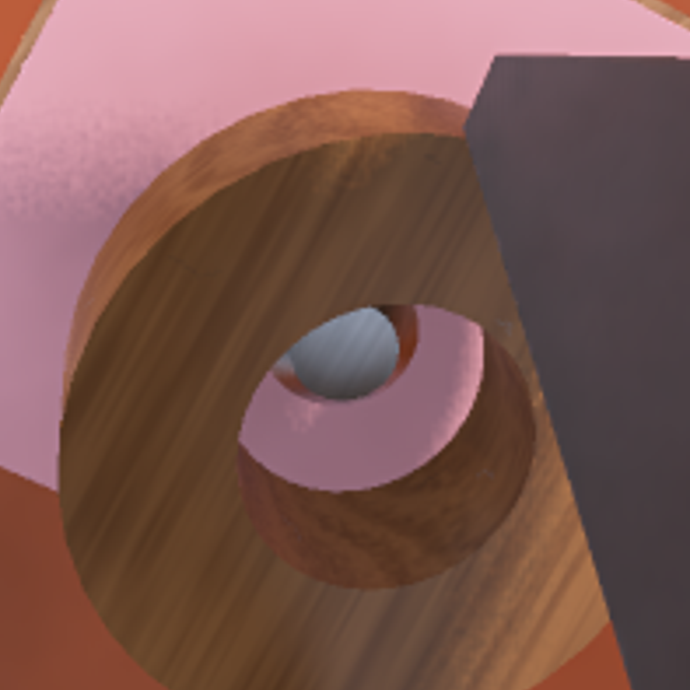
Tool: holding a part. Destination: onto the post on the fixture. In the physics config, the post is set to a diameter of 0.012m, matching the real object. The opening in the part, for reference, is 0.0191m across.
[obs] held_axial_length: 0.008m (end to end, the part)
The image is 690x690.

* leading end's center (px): (354, 366)
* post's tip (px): (344, 351)
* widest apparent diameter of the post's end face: 109 px
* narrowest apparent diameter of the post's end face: 97 px
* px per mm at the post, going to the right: 13.7
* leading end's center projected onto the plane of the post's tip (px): (349, 348)
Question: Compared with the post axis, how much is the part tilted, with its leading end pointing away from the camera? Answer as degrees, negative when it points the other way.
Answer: +1
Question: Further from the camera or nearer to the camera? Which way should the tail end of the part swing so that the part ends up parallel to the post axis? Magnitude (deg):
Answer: further, 1 degree
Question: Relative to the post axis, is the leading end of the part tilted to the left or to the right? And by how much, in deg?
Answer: left, 5 degrees
